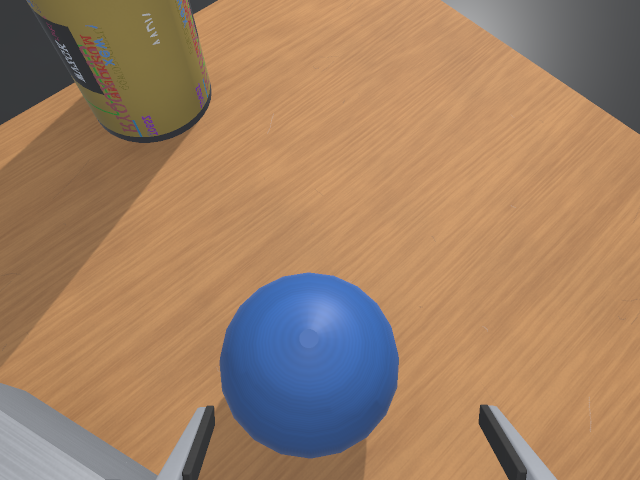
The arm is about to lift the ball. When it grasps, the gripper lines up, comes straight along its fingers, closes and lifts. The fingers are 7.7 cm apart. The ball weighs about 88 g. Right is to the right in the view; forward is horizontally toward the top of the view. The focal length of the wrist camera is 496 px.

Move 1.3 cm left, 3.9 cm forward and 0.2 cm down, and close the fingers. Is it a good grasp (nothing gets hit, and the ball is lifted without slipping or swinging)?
No
